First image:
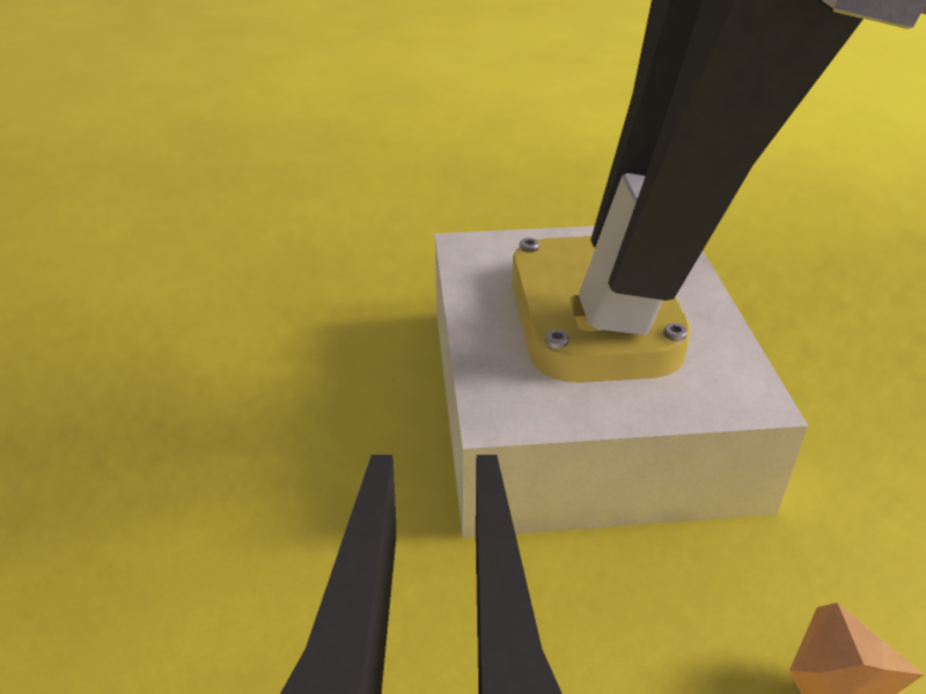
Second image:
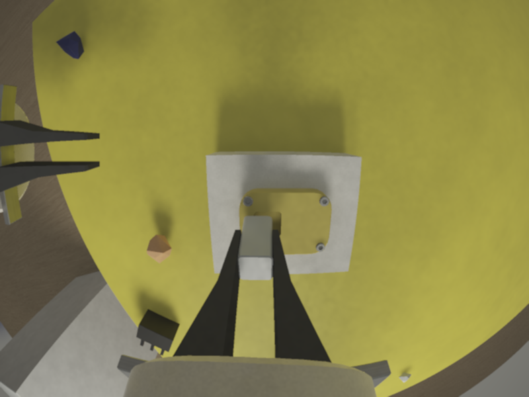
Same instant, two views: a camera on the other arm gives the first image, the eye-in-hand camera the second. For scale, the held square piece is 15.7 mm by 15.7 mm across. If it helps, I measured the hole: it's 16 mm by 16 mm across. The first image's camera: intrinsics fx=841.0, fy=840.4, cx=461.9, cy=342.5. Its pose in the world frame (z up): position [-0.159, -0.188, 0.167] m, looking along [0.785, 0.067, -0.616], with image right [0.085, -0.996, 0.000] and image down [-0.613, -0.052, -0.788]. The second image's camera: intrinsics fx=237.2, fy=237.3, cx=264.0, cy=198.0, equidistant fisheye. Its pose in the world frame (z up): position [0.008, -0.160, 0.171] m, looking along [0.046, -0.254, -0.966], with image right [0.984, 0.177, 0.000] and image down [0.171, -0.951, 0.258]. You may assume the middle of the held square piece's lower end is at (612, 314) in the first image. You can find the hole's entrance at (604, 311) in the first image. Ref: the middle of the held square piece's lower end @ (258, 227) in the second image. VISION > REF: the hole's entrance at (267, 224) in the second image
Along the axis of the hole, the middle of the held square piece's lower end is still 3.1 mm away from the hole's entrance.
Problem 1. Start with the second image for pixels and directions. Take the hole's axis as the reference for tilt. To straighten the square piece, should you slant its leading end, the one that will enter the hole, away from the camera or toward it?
away

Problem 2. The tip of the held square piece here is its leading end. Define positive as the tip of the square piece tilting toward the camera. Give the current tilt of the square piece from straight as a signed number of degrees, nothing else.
13
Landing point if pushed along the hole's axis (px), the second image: (258, 225)

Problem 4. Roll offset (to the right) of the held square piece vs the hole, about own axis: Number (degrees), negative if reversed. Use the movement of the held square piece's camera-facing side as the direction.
0
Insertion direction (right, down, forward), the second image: [0.00, -0.26, 0.97]
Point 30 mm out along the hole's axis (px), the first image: (617, 207)
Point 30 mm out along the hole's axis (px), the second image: (268, 247)
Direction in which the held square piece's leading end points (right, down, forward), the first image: [-0.22, 0.77, 0.60]
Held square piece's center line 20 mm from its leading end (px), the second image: (256, 249)
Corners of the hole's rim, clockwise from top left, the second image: (253, 211), (281, 211), (280, 236), (254, 236)
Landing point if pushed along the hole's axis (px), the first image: (611, 324)

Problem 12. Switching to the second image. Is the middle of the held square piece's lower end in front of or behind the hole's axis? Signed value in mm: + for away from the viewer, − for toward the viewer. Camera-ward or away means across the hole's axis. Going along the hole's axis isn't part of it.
0.6
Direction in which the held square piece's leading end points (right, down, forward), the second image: [0.02, -0.46, 0.89]
